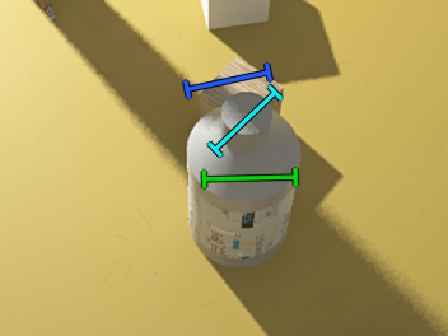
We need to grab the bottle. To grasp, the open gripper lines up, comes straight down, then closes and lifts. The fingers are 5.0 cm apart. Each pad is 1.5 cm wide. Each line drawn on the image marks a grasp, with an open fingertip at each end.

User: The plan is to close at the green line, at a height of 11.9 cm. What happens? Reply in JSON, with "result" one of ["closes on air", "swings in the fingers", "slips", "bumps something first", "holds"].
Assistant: {"result": "closes on air"}
